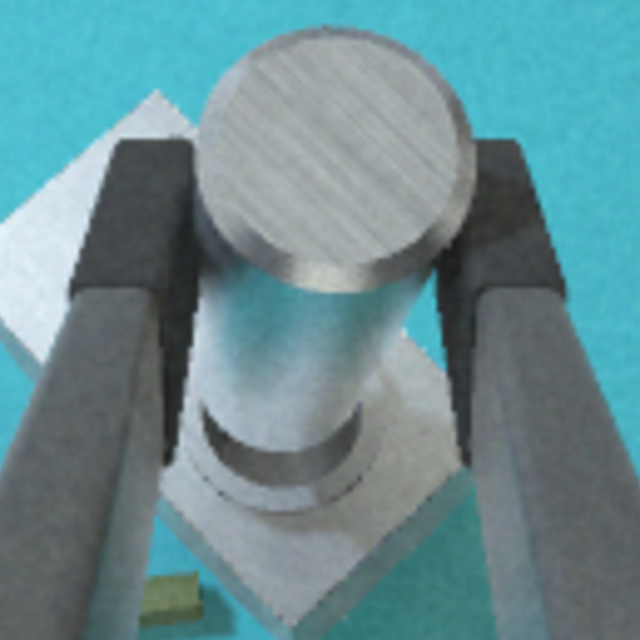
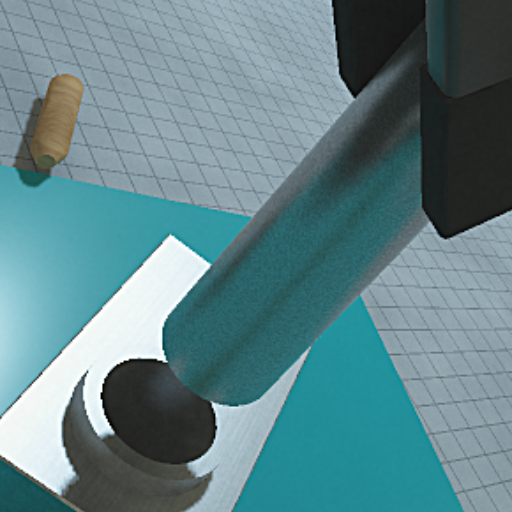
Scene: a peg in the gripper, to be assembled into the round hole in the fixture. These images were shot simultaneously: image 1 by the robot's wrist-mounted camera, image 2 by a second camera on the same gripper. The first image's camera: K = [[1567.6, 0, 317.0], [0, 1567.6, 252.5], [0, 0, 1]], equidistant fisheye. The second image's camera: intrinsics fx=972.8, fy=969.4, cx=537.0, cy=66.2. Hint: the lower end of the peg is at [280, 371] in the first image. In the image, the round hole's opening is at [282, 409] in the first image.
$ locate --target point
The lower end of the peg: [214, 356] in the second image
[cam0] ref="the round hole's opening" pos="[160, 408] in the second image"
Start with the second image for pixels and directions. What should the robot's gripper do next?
Swing the peg's back end 6° further from the camera, pivoting on its tip. Move the peg 1.2 mm to the left and 1.4 mm nearer to the camera. Then push it straight in.
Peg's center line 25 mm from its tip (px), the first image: [289, 335]
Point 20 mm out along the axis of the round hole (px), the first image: [279, 376]
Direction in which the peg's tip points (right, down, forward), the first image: [-0.07, 0.26, 0.96]
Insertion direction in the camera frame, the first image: [0.00, 0.33, 0.94]
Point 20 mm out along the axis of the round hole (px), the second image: [217, 344]
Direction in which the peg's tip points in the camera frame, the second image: [-0.65, 0.69, 0.33]
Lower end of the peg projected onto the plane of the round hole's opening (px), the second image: [168, 408]
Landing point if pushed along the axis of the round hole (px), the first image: [282, 398]
